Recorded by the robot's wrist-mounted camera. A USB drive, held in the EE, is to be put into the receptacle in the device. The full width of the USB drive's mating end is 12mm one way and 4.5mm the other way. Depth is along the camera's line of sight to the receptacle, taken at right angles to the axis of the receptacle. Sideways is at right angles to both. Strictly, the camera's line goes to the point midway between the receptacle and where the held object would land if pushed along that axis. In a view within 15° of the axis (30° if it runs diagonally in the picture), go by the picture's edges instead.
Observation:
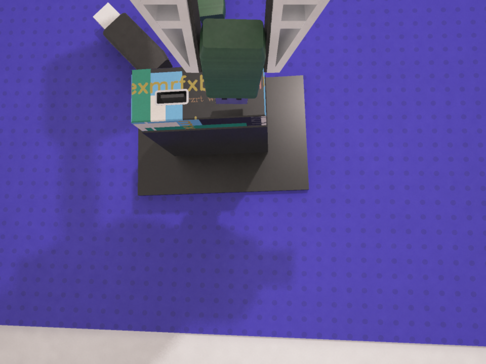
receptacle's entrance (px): (171, 97)
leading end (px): (231, 98)
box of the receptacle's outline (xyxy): [156, 90, 186, 103]
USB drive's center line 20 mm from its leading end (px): (232, 76)
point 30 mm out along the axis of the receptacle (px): (146, 64)
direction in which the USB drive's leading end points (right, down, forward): [-0.04, 0.11, 0.99]
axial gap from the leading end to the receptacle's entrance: 8.2 mm
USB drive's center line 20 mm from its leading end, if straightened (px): (224, 76)
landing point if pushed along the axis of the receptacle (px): (233, 105)
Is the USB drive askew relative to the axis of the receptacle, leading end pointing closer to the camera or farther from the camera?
farther
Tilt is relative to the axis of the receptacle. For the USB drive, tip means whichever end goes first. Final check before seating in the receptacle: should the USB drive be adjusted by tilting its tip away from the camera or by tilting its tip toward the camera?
It should be adjusted by tilting its tip 3° toward the camera.
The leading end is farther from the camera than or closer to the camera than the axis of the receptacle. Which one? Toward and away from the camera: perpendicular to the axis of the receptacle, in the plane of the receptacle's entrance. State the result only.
closer
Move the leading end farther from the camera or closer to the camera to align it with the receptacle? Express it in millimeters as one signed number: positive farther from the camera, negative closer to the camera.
+15.8
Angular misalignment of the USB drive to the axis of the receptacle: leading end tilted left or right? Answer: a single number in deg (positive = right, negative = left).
-6
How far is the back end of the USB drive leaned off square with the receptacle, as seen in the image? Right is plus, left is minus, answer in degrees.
6°
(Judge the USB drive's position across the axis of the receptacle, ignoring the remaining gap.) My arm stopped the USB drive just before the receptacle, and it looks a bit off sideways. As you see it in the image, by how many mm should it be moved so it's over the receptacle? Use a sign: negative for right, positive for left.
+20.5 mm
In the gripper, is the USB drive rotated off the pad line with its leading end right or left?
left
